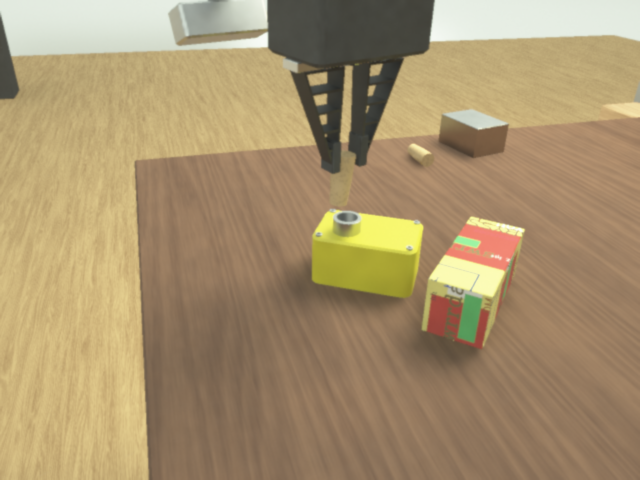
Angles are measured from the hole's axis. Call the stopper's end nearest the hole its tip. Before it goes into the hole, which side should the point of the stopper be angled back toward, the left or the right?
It should be angled back toward the right.
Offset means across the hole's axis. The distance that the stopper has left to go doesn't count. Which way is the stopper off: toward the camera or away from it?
Toward the camera, 3.9 mm.
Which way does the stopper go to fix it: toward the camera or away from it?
Away from the camera, 3.9 mm.
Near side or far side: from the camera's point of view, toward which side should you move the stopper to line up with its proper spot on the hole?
Far side
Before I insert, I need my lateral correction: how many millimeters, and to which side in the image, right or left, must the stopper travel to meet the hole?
7.5 mm, right
